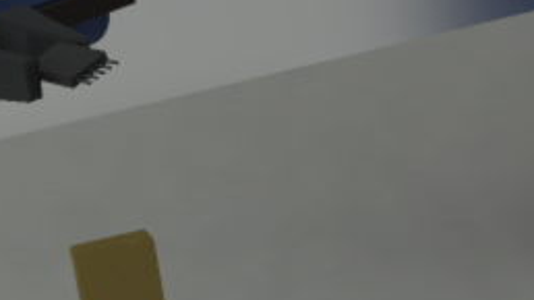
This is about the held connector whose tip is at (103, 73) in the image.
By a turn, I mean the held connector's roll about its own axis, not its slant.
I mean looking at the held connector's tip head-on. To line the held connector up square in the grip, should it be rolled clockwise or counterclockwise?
Clockwise
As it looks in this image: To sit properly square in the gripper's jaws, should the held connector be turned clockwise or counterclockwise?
Clockwise
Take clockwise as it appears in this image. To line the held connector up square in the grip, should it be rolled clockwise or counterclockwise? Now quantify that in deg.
14° clockwise
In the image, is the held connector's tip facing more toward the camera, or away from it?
Toward
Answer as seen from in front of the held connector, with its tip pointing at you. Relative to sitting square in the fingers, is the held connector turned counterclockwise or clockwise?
Counterclockwise
